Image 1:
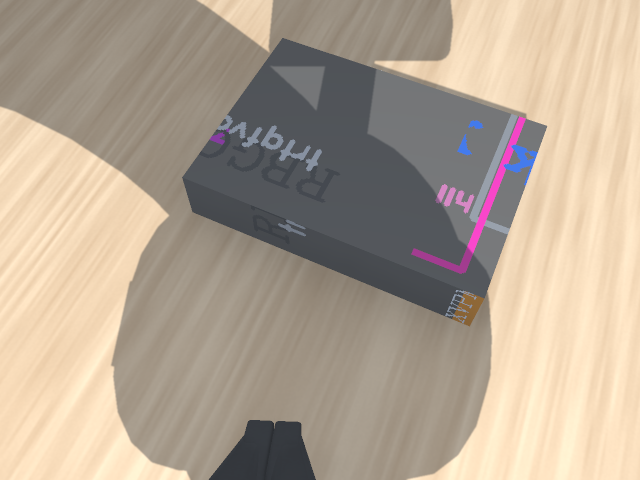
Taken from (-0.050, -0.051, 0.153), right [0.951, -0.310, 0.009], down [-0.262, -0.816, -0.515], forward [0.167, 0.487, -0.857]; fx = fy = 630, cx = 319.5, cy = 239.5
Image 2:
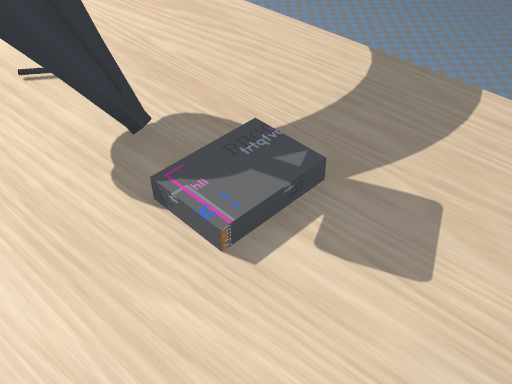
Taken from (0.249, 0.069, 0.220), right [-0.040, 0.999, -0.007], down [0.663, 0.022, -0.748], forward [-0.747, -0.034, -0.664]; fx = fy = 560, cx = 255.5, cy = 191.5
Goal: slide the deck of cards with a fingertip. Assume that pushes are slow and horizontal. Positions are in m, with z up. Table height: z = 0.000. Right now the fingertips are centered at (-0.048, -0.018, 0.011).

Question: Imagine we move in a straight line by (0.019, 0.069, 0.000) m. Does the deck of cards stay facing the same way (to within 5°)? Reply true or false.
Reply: false

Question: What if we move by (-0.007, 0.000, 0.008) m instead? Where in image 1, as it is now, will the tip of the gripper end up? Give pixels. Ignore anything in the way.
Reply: (239, 447)
